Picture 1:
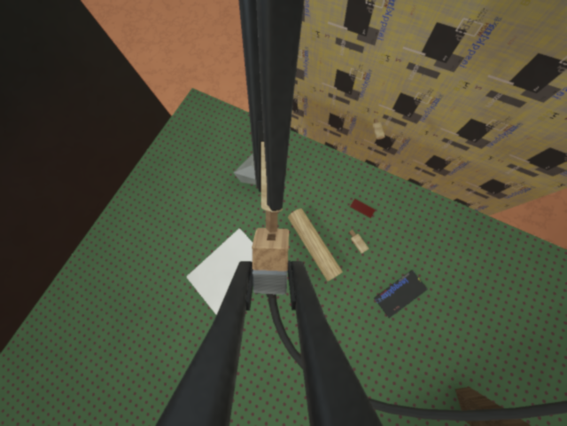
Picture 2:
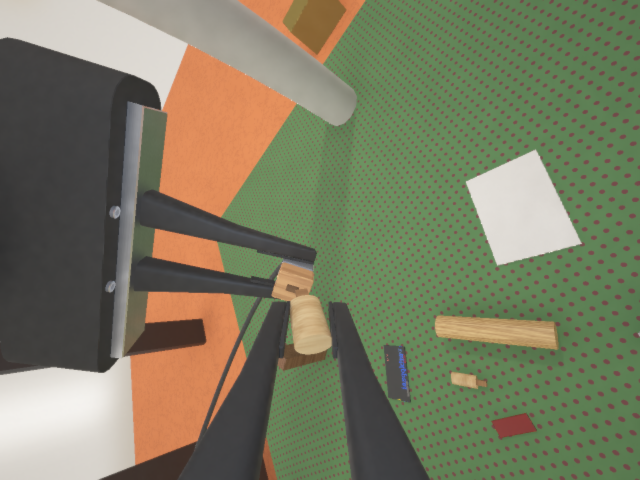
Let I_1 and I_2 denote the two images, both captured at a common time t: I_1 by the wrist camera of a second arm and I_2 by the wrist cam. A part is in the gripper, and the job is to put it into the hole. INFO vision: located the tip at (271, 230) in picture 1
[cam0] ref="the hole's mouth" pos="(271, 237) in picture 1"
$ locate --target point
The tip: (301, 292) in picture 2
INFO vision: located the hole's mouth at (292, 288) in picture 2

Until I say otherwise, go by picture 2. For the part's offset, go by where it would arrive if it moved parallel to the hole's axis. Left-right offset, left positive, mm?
-4.3 mm

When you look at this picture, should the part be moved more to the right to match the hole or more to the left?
left

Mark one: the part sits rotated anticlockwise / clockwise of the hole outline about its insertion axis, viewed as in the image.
anticlockwise

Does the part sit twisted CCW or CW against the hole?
It sits twisted 23° CCW.

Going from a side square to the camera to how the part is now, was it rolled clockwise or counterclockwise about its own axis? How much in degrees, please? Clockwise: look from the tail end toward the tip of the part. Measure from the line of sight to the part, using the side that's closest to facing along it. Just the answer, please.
Clockwise, 7 degrees

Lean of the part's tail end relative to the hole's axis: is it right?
Yes

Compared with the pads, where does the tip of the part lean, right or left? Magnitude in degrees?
Left, 9 degrees

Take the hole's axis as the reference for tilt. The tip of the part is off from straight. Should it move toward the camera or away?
away

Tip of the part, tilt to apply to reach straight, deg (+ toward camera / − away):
-2°
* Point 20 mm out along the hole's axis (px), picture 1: (271, 190)
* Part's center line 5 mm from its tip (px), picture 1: (271, 218)
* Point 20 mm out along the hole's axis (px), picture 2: (288, 312)
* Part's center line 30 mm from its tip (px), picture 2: (311, 334)
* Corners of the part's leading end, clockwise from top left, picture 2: (295, 289), (307, 288), (307, 294), (295, 296)
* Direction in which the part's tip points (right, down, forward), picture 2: [-0.19, -0.34, 0.92]
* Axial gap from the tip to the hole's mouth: 0.9 mm
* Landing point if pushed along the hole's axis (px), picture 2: (301, 291)
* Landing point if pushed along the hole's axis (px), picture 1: (271, 232)

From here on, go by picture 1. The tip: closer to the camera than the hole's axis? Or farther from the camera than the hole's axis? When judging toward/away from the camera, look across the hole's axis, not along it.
Farther

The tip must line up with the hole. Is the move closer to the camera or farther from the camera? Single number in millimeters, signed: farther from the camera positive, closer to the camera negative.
-4.3
